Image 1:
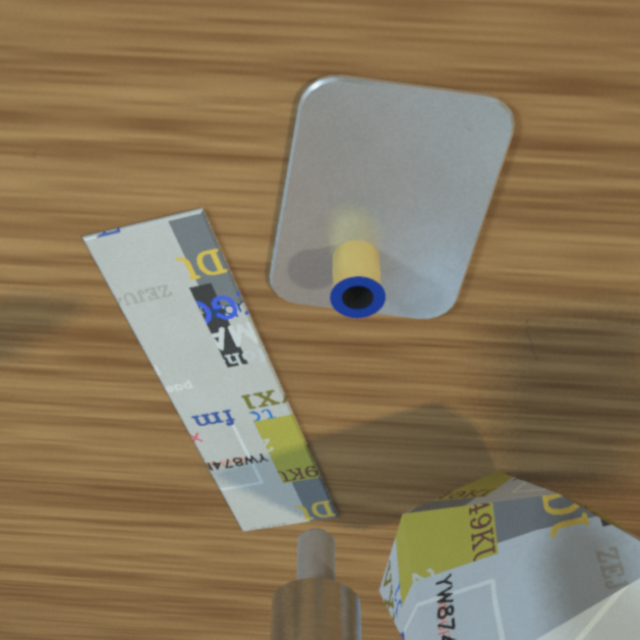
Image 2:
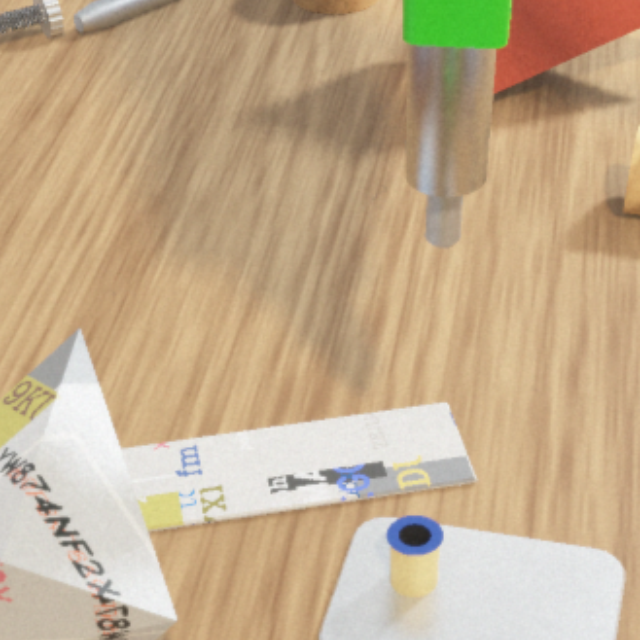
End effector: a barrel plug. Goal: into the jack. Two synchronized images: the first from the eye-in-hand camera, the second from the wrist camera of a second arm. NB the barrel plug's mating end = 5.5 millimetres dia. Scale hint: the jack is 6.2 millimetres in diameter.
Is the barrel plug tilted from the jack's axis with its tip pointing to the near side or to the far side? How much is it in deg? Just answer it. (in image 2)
0°
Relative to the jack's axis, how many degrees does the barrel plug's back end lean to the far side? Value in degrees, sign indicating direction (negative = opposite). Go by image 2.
0
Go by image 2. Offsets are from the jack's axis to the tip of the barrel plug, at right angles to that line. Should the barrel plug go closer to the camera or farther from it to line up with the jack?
Closer
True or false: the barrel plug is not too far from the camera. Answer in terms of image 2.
False
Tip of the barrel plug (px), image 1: [316, 536]
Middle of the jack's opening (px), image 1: [357, 297]
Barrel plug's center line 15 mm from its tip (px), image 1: [315, 630]
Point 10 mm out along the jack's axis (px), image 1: [359, 333]
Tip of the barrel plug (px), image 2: [442, 241]
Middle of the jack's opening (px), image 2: [414, 535]
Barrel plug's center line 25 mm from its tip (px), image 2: [450, 82]
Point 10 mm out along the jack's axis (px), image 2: [415, 495]
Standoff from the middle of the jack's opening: 57 mm
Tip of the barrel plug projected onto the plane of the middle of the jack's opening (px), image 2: [433, 506]
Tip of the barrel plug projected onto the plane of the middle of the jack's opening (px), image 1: [316, 285]
